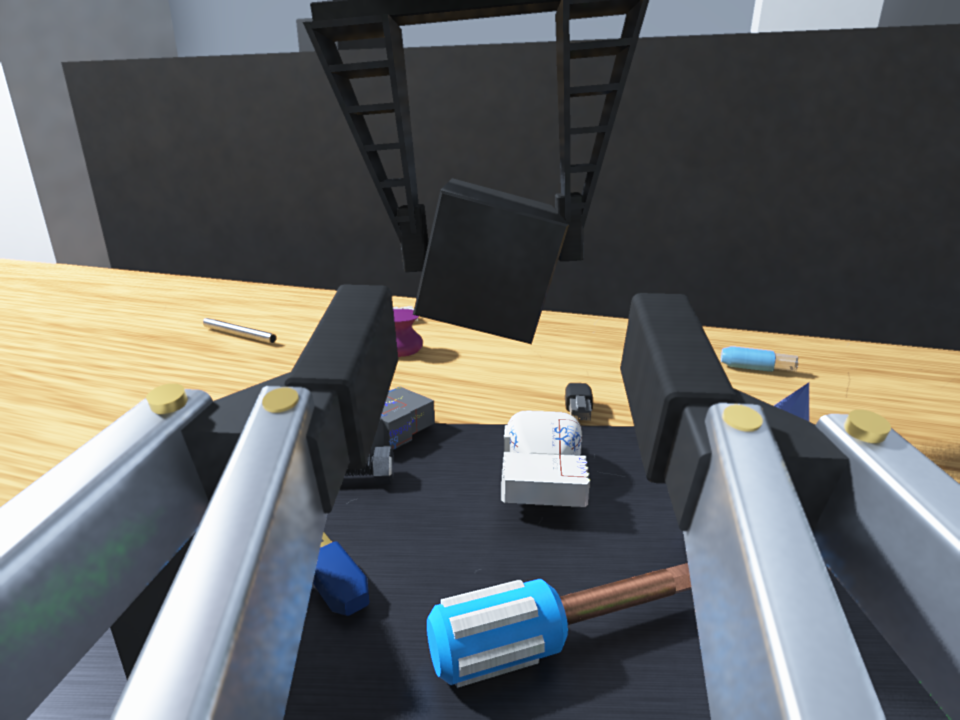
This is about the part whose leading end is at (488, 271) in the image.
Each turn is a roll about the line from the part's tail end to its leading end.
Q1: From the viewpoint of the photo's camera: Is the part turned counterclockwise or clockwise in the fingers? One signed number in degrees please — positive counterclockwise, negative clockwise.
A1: -19
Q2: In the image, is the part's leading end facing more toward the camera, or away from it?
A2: Toward
